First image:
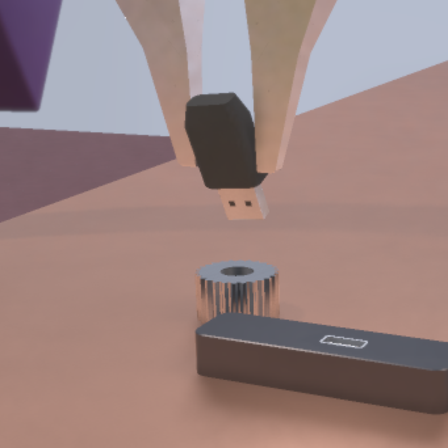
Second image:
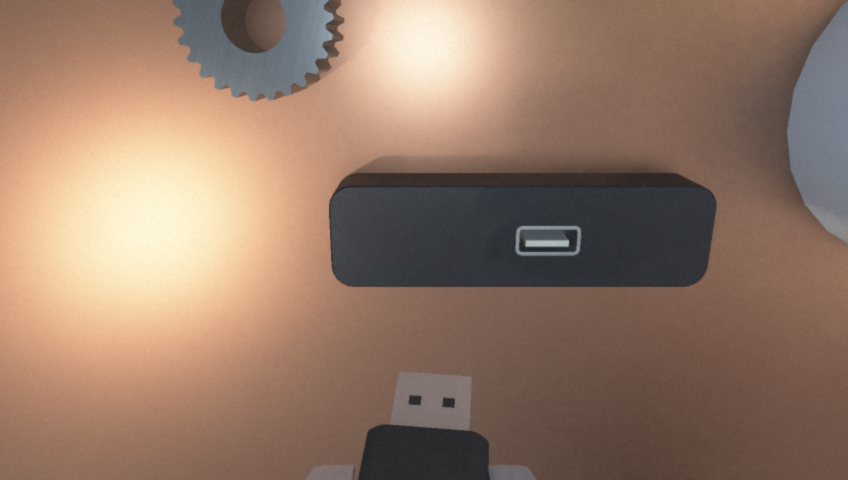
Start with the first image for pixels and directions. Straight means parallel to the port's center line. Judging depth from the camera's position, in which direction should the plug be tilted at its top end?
Away from the camera's position
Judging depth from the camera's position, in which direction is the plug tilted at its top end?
Toward the camera's position
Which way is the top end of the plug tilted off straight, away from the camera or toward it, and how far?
Toward the camera, 16.8 degrees
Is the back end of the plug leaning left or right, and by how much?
Left, 13.8°
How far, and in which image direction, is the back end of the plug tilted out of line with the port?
13.8° to the left
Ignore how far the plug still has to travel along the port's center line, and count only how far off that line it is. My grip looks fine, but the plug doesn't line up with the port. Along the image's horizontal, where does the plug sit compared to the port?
To the left of it.
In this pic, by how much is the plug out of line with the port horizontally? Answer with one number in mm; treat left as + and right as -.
+28 mm
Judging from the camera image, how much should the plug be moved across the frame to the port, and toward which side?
28 mm toward the right
